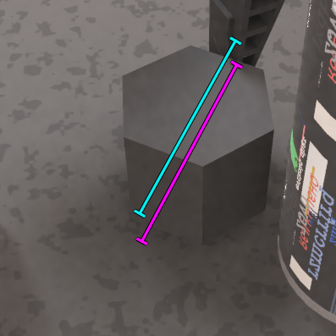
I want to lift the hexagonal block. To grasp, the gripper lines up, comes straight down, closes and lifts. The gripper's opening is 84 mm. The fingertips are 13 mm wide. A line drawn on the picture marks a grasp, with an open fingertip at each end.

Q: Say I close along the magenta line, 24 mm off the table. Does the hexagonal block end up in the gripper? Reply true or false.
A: true
